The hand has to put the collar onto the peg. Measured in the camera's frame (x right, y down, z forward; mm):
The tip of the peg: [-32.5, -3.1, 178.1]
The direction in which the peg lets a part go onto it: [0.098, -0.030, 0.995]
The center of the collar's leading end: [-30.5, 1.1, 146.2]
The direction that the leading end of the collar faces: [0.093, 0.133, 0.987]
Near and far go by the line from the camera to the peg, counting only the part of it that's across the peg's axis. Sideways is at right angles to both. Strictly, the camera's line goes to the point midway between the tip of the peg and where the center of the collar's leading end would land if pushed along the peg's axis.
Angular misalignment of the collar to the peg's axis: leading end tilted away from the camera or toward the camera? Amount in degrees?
Away, 1.0°

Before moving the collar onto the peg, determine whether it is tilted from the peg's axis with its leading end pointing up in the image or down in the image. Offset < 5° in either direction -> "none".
Down

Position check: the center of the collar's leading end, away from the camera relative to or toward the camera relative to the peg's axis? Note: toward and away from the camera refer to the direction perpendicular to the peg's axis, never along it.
Toward

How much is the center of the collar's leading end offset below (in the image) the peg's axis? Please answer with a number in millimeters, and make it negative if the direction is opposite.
3.6
